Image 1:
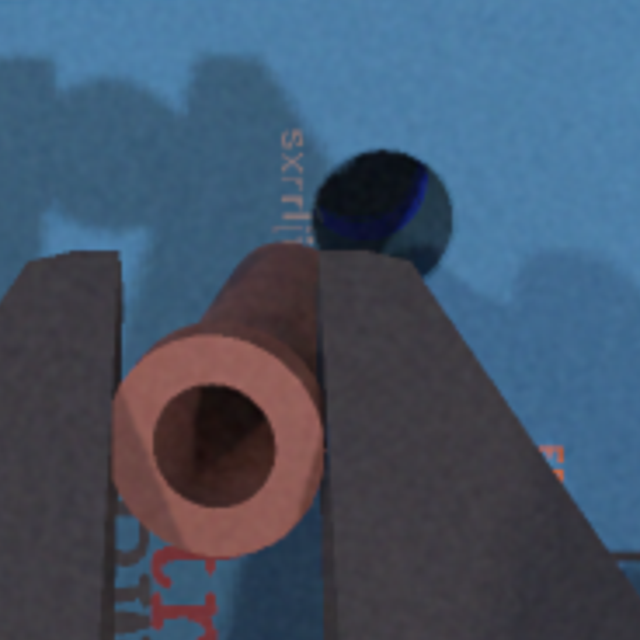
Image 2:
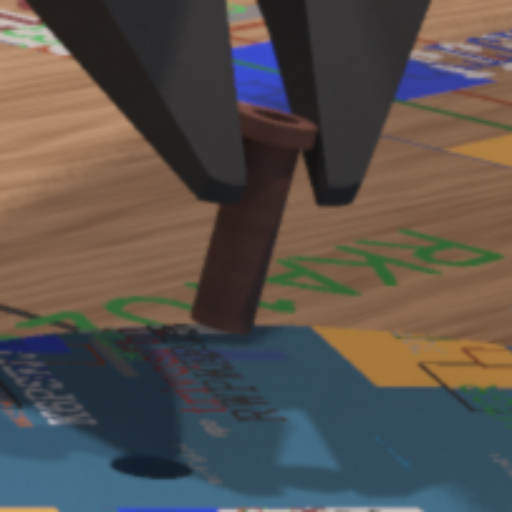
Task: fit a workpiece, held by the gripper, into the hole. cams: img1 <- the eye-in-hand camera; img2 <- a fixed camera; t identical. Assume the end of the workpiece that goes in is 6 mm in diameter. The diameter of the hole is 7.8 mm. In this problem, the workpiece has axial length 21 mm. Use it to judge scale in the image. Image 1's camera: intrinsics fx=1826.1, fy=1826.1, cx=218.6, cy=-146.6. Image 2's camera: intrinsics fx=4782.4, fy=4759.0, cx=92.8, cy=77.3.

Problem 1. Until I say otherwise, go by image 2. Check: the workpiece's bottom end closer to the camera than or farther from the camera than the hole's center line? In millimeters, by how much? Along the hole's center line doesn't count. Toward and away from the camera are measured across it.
farther, 2.8 mm
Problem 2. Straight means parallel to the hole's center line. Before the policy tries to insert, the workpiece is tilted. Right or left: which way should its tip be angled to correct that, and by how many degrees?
Right, 9.1 degrees
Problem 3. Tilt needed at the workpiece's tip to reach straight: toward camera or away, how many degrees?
Away, 3.0°
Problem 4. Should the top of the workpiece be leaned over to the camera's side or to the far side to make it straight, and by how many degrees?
To the camera's side, 3.0 degrees.
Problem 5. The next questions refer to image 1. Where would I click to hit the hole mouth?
(383, 220)
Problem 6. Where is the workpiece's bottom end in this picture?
(287, 304)
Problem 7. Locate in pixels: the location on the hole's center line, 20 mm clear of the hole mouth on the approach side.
(423, 314)
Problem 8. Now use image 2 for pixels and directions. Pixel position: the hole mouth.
(151, 466)
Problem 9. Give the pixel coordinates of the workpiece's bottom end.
(220, 324)
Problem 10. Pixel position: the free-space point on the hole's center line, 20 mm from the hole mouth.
(170, 262)
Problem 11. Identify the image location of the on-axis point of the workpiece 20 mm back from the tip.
(274, 122)
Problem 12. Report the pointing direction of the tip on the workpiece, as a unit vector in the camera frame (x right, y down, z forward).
[-0.25, 0.96, 0.16]
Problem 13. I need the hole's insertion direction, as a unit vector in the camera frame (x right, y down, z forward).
[-0.09, 0.97, 0.21]
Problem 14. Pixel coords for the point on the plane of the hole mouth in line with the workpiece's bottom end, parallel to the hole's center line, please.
(207, 463)
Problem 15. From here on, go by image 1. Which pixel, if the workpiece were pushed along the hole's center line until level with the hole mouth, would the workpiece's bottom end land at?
(277, 241)
